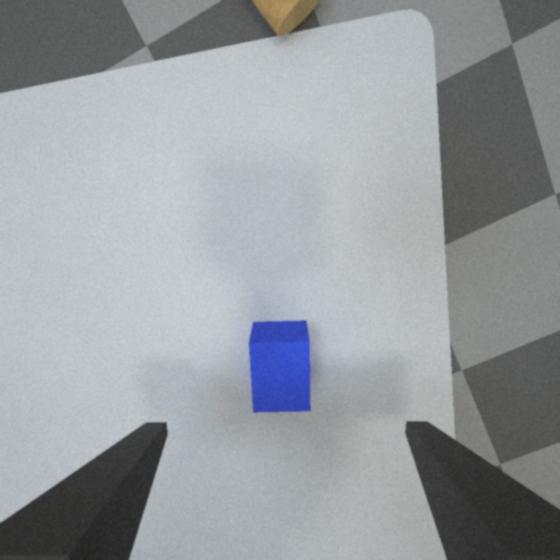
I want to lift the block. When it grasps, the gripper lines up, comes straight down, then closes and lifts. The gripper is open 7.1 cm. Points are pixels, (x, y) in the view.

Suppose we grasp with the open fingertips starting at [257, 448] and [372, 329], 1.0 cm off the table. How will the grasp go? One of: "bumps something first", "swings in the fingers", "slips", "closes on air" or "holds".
slips
